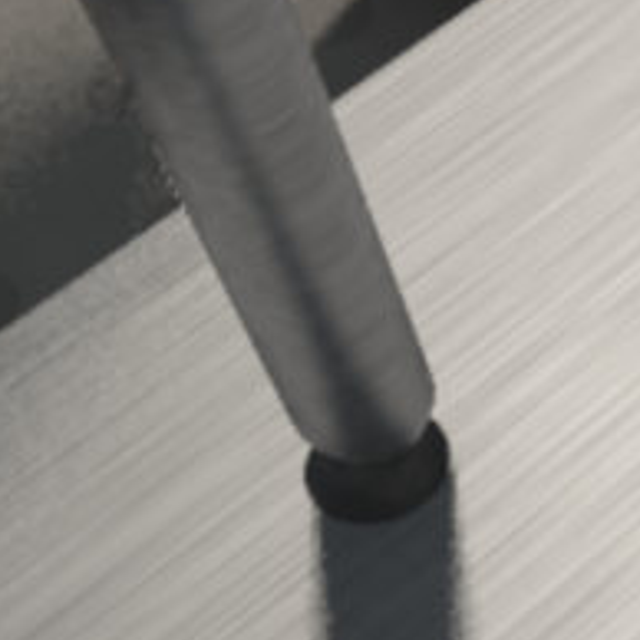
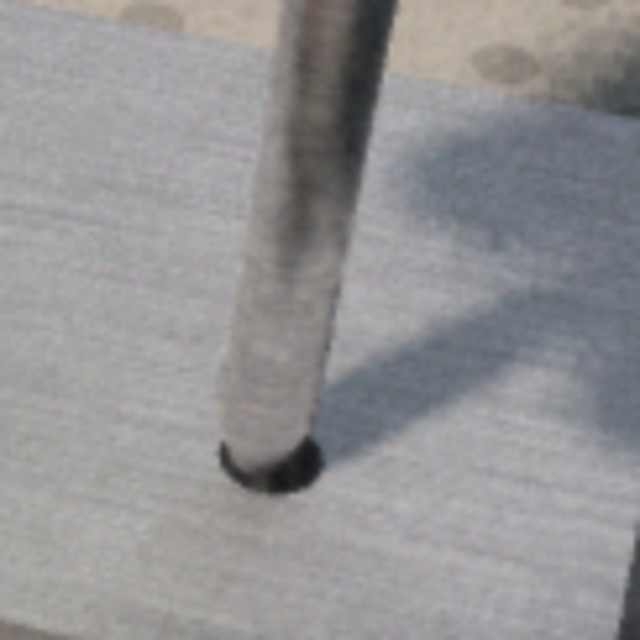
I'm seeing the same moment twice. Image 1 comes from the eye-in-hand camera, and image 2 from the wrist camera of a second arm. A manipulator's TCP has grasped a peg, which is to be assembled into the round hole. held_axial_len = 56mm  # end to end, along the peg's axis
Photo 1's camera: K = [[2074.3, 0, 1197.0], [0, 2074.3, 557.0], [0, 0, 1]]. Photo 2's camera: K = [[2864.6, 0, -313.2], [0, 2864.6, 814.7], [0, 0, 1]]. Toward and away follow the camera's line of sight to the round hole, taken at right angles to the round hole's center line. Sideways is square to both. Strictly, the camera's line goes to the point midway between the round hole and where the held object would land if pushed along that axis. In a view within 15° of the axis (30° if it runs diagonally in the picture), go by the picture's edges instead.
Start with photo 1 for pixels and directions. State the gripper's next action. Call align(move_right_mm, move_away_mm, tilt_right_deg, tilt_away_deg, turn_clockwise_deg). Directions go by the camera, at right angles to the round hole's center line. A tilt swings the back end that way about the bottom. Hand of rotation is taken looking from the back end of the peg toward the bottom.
align(-0.6, -0.9, -2, 4, 0)
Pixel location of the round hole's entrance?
(377, 463)
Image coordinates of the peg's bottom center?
(381, 441)
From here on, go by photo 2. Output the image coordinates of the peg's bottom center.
(256, 459)
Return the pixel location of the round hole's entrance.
(271, 458)
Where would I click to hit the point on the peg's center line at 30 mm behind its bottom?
(331, 44)
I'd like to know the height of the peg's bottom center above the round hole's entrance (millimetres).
0.3 mm
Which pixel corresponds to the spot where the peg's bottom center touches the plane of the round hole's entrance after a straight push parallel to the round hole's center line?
(255, 462)
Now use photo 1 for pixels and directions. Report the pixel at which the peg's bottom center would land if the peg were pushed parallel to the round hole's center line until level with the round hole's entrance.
(383, 444)
